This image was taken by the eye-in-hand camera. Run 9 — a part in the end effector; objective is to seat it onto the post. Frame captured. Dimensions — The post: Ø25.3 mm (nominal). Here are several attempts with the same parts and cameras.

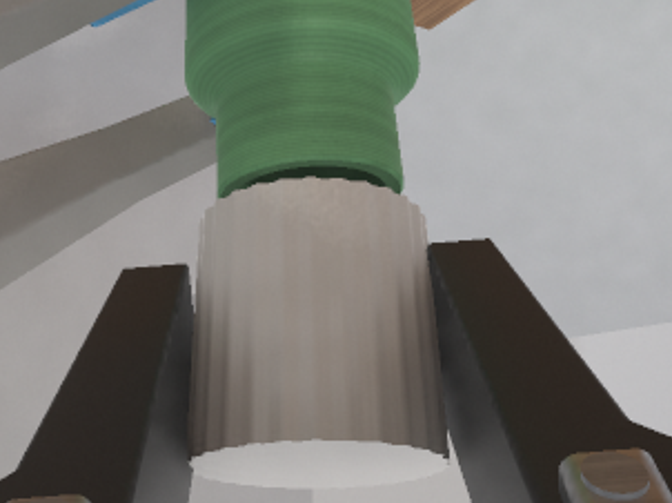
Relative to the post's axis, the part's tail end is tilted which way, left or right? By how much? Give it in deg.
3 degrees left
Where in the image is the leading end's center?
(312, 229)
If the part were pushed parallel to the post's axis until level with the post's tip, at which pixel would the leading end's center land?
(310, 202)

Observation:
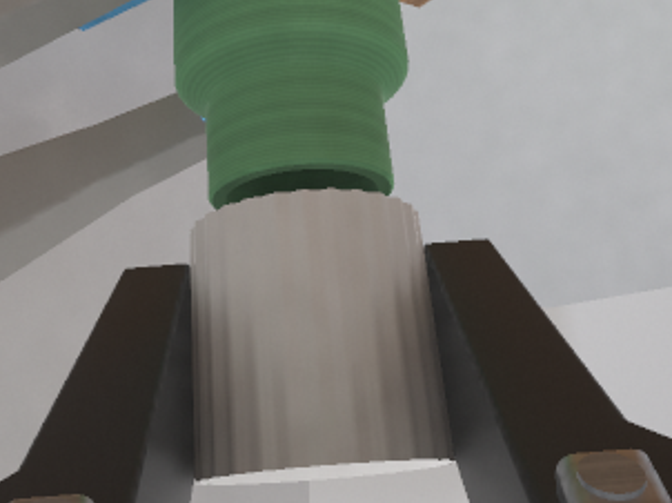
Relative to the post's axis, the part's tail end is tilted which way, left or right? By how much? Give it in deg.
0 degrees
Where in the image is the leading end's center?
(304, 229)
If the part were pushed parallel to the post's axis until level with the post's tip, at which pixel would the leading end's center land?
(301, 197)

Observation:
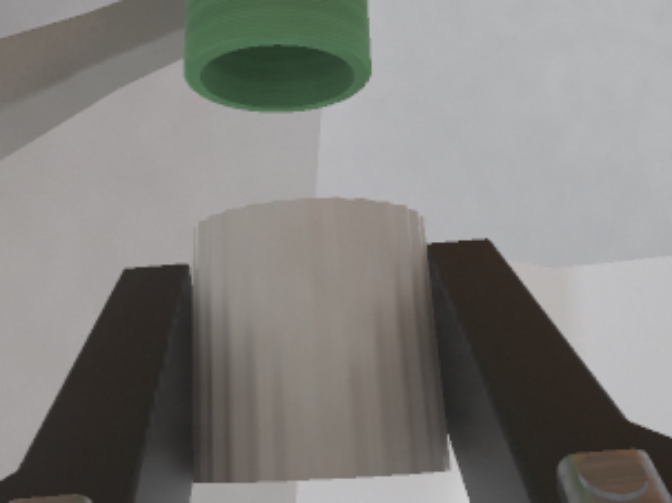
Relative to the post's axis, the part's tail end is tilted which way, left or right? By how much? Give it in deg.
2 degrees right
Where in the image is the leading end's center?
(308, 229)
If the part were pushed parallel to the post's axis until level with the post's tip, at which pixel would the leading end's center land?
(305, 97)

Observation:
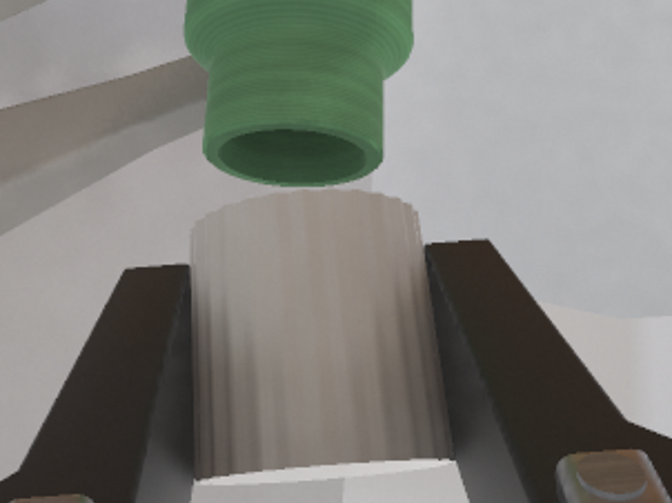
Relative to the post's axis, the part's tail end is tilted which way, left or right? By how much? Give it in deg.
7 degrees right
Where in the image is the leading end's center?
(304, 229)
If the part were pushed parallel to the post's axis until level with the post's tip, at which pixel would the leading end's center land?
(307, 157)

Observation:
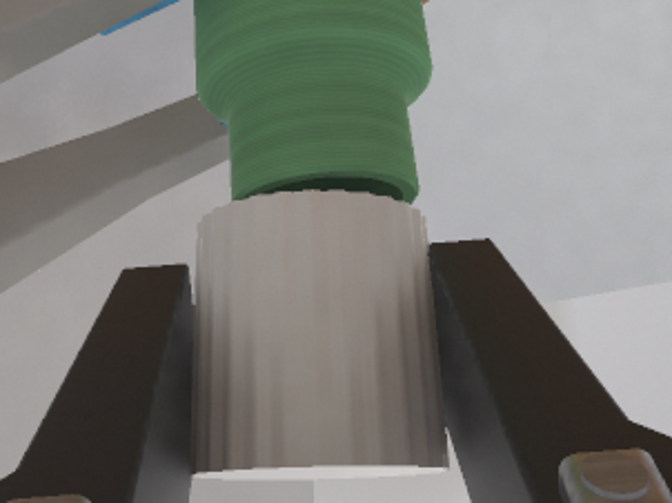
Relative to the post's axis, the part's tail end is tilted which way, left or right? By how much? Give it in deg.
3 degrees left
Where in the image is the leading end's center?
(311, 228)
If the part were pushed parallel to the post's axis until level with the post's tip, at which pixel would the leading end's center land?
(309, 206)

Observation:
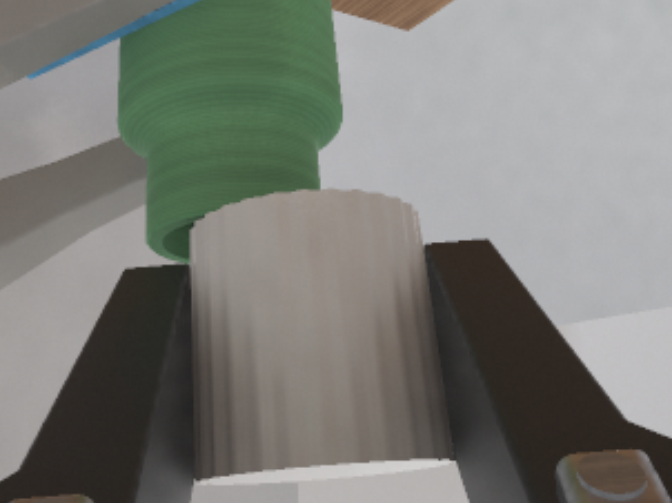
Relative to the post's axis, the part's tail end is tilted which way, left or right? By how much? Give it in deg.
0 degrees
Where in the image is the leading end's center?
(304, 229)
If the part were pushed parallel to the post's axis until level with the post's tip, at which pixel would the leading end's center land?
(303, 218)

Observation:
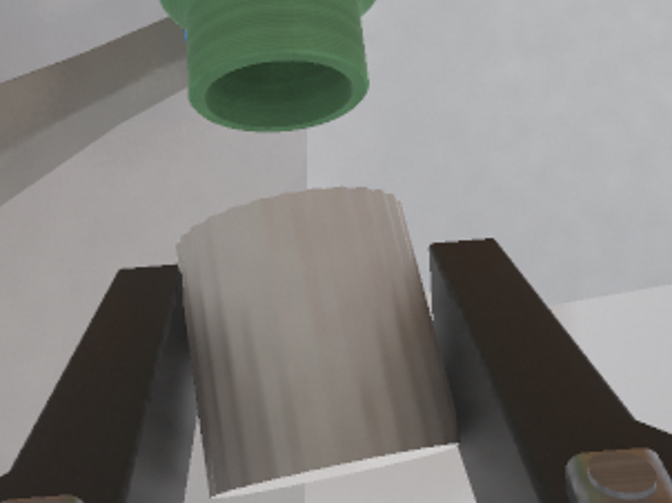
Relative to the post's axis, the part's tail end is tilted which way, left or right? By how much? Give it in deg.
7 degrees right
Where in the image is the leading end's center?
(289, 230)
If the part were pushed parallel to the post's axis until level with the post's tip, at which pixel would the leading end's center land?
(280, 107)

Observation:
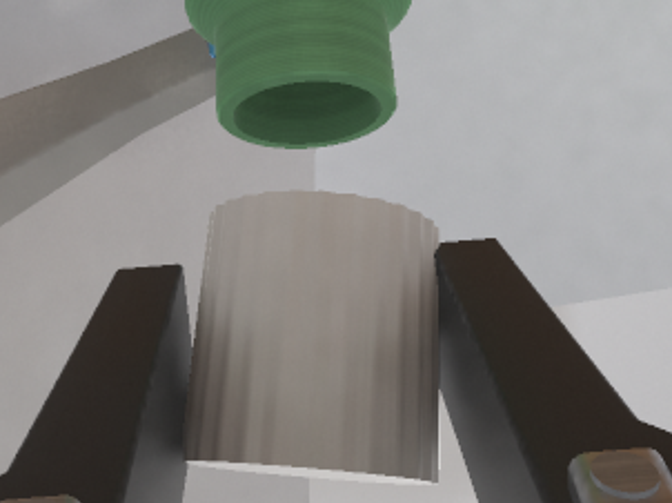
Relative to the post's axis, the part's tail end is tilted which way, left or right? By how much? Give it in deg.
8 degrees left
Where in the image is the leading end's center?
(323, 228)
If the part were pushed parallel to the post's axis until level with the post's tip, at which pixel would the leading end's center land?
(315, 119)
